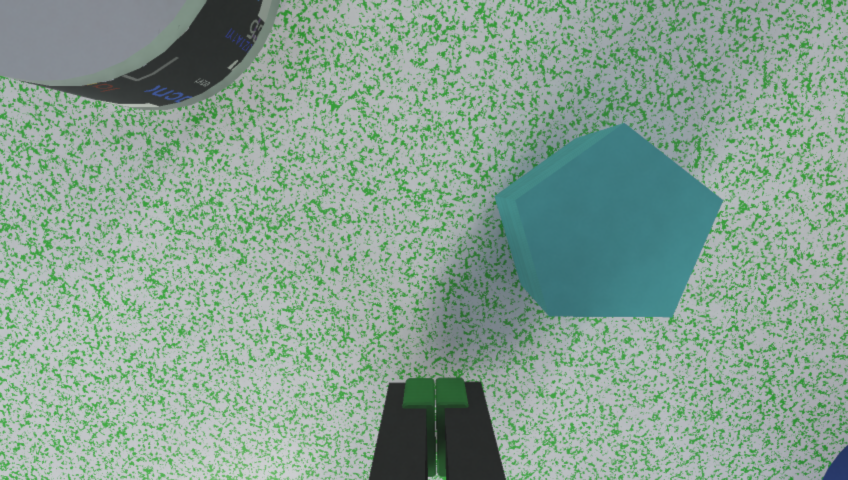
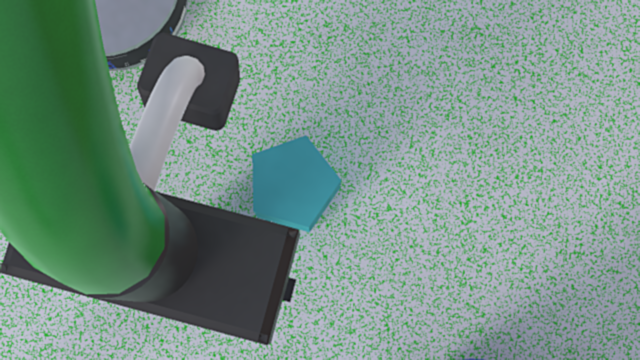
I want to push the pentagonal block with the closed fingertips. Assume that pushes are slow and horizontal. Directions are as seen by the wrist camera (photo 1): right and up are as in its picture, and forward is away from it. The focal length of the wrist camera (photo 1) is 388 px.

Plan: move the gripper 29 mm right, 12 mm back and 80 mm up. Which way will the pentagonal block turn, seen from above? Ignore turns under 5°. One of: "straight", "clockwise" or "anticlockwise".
clockwise

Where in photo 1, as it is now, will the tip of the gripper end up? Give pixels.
(541, 141)
